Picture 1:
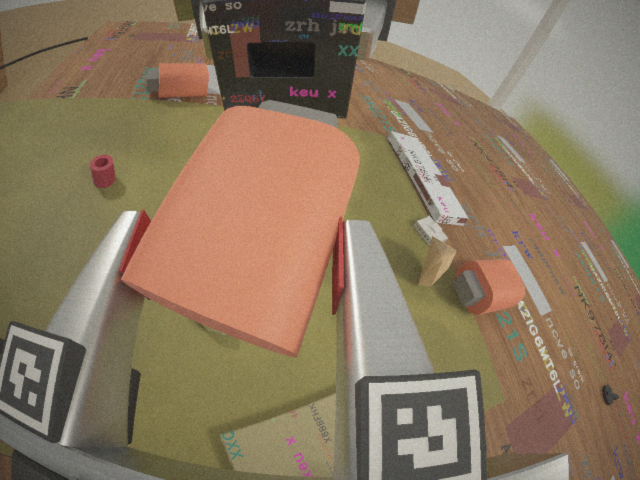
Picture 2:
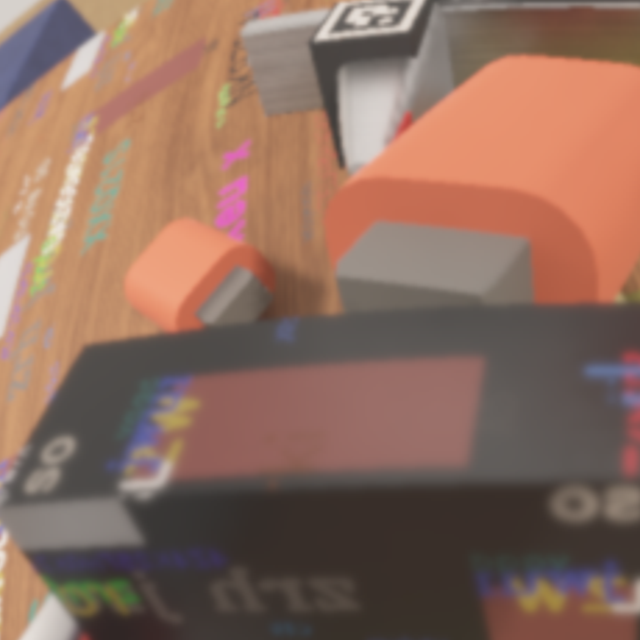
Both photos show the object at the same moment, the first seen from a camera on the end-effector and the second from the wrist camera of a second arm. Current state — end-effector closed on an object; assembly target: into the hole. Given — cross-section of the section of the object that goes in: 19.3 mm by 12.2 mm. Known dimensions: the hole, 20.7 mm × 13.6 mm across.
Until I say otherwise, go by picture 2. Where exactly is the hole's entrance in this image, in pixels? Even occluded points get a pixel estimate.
[444, 526]
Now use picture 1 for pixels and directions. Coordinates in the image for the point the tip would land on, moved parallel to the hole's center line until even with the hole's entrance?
[304, 61]
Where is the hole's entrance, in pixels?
[281, 60]
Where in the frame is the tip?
[301, 122]
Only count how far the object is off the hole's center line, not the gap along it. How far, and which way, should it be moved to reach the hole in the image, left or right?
7 mm left
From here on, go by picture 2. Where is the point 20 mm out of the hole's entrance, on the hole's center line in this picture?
[470, 373]
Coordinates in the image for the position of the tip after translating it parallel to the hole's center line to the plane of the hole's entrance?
[359, 530]
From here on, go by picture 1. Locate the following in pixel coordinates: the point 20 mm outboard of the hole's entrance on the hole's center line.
[275, 99]
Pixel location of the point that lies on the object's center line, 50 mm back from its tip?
[211, 311]
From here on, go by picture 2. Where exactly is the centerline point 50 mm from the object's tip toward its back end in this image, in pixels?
[571, 138]
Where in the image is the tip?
[412, 325]
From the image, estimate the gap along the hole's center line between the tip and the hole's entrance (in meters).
0.029 m
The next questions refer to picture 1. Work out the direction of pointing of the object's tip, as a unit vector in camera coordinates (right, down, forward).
[0.30, -0.85, 0.43]
